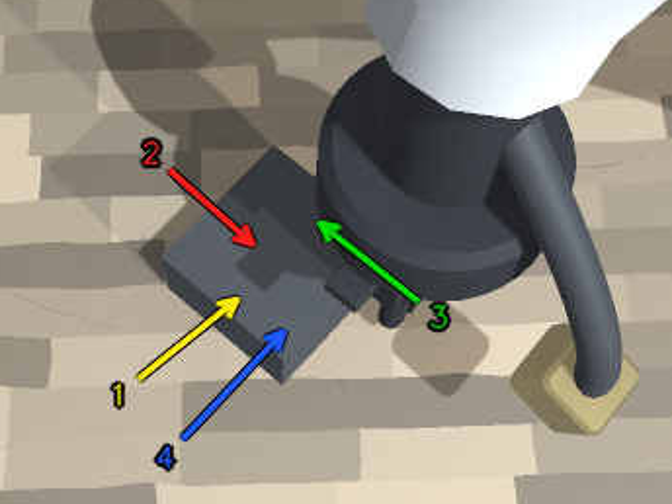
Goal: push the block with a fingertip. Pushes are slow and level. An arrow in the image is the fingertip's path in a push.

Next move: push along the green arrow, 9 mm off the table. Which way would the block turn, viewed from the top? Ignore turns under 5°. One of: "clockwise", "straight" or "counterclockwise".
counterclockwise
